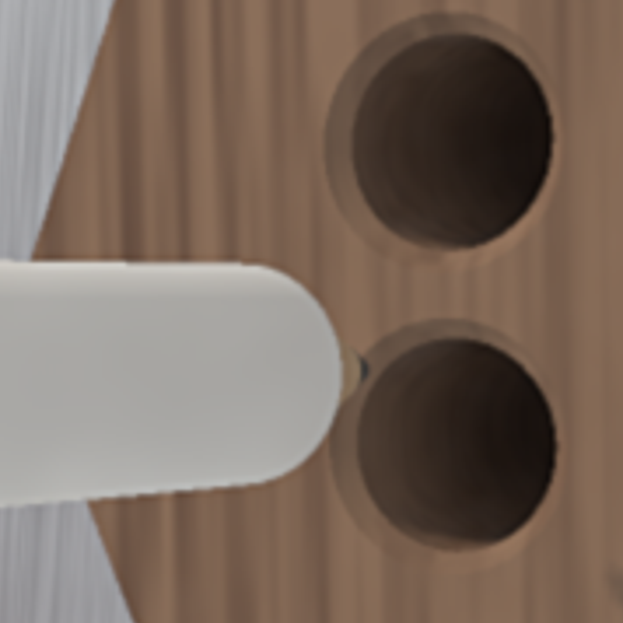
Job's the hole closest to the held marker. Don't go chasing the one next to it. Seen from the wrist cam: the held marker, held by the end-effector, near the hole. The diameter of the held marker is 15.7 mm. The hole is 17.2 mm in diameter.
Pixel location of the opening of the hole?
(446,446)
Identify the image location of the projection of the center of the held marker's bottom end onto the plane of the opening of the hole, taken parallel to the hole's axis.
(440,360)
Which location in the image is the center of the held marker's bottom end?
(360,370)
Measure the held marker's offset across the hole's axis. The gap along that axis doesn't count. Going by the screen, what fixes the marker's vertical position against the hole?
Bring it lower
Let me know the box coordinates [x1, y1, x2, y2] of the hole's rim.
[347, 339, 548, 553]
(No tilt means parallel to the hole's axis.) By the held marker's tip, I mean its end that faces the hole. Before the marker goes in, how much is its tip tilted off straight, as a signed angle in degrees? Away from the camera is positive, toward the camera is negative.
+2°
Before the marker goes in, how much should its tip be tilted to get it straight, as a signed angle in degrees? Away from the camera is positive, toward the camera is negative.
-2°
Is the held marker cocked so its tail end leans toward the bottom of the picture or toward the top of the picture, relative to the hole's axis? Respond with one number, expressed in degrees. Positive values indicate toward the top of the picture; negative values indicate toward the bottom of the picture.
2
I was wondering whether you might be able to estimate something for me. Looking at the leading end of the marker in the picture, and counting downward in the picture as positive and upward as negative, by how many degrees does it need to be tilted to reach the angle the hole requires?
-2°
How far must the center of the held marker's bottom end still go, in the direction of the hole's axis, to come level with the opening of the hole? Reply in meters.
0.0137 m
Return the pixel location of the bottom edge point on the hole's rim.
(460,553)
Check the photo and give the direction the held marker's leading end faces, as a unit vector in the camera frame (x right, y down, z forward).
[0.62, -0.07, 0.78]
